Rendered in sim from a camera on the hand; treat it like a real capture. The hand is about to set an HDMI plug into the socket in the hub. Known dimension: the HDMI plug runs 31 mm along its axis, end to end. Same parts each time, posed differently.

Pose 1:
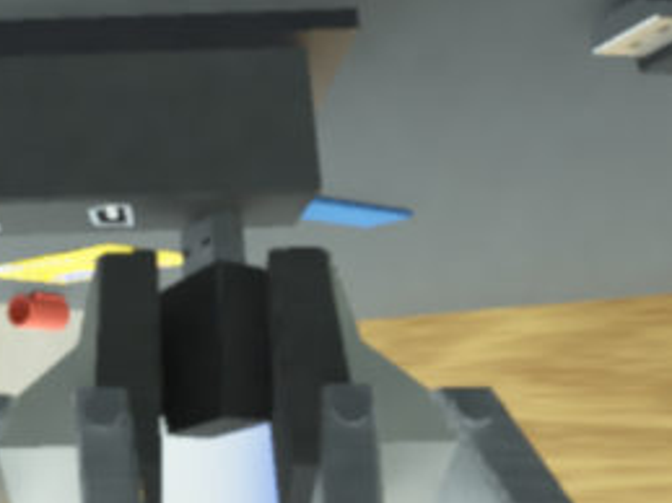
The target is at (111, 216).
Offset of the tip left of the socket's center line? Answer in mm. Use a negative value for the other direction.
-15.3

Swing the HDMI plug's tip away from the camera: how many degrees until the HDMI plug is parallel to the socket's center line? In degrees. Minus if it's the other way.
-10

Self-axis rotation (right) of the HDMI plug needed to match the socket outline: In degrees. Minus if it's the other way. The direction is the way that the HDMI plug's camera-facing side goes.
-29

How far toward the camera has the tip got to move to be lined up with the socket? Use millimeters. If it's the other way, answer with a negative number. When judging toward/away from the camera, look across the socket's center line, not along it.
3.1

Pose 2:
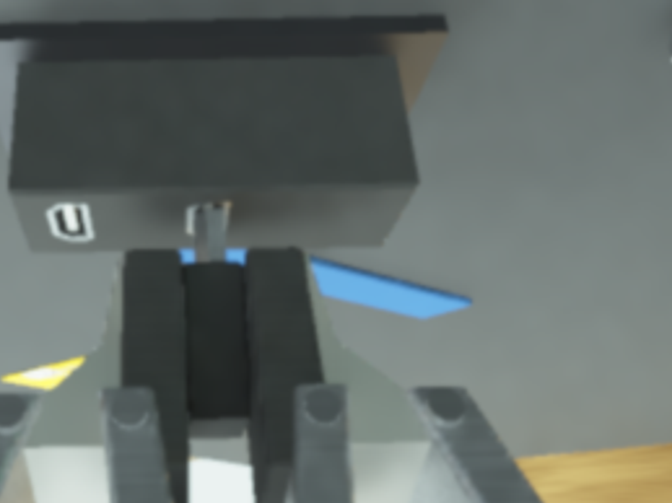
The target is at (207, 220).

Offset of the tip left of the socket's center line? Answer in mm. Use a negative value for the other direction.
0.0

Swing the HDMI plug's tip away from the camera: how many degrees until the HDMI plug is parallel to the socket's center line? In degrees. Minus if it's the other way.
0

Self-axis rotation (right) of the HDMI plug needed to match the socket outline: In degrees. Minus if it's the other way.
0

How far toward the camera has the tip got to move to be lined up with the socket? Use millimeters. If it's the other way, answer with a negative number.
0.0

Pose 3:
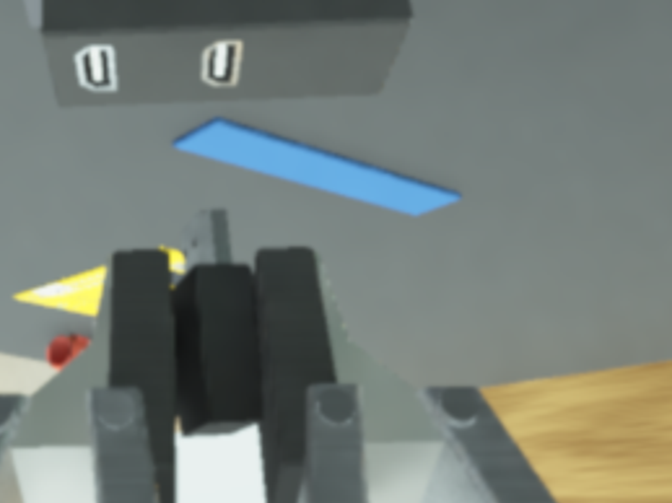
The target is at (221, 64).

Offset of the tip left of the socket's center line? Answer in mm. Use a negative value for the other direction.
5.5

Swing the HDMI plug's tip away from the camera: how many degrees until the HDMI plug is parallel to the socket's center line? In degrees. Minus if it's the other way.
2

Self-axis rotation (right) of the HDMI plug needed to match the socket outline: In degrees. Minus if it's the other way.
-13

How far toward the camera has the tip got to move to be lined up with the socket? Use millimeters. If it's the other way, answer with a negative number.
-0.5

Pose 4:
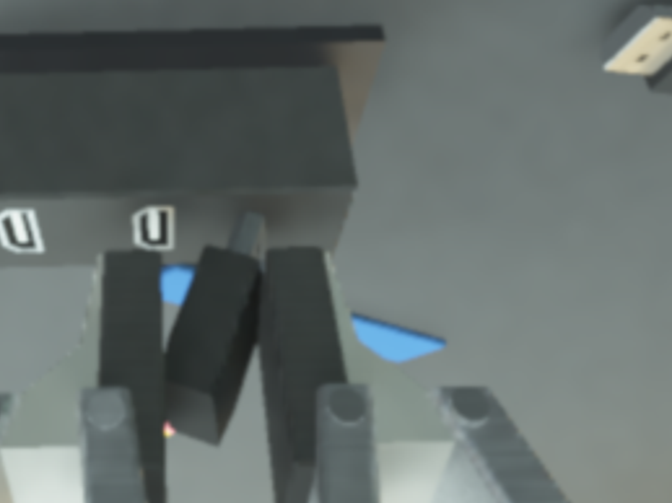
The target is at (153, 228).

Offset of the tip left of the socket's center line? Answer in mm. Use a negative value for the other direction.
-16.0

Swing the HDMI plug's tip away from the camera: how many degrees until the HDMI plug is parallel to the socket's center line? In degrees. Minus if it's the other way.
-8

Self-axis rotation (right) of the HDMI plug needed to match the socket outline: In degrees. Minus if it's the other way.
7

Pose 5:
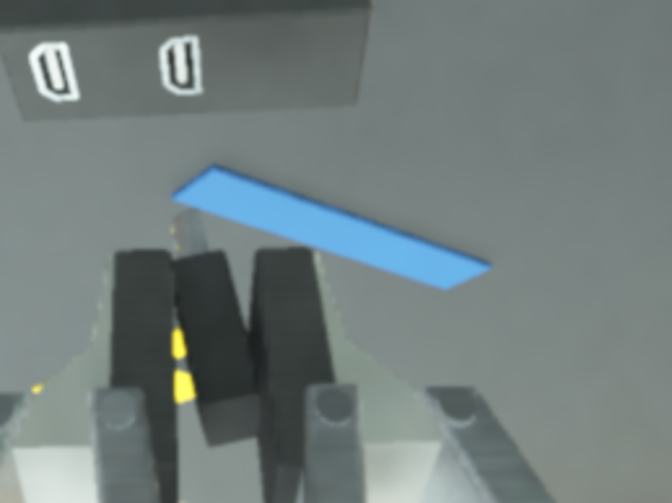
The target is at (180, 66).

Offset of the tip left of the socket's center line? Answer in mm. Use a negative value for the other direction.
-0.2

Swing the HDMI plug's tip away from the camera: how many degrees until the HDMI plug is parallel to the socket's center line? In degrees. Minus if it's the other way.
-3

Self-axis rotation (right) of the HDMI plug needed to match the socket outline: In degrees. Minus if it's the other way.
1

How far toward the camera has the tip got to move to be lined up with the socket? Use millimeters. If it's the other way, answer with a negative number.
10.1

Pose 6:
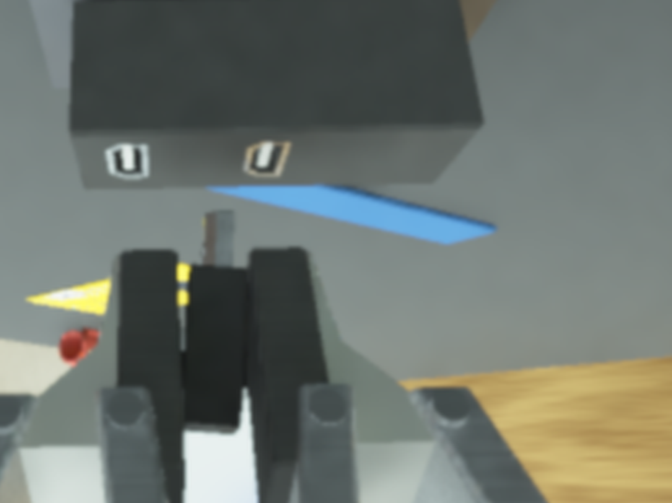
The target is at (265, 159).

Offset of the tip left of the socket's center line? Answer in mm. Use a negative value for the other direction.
8.2

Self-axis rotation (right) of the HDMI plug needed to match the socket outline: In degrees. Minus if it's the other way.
0

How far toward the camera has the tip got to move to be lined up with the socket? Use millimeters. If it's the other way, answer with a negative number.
3.1

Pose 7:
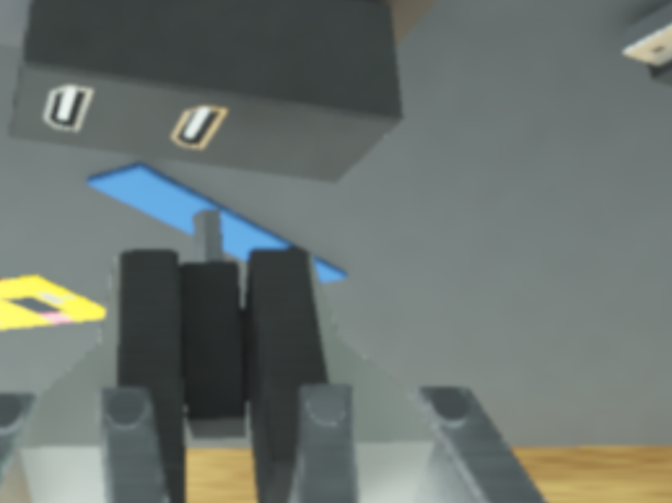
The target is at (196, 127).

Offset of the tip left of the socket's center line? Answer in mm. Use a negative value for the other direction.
-2.3

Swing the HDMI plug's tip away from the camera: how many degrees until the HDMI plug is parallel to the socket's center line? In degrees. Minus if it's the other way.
0

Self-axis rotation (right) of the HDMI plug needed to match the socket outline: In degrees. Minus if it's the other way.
18

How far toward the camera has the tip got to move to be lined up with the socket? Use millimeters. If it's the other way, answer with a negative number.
2.4

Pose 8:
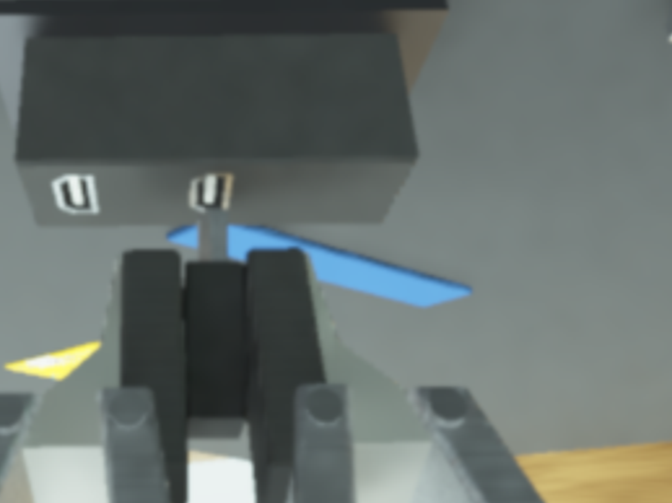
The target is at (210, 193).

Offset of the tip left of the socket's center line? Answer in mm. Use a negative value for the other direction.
0.0

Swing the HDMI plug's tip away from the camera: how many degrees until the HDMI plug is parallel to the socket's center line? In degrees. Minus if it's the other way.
-1

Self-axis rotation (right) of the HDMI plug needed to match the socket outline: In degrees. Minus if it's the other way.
0
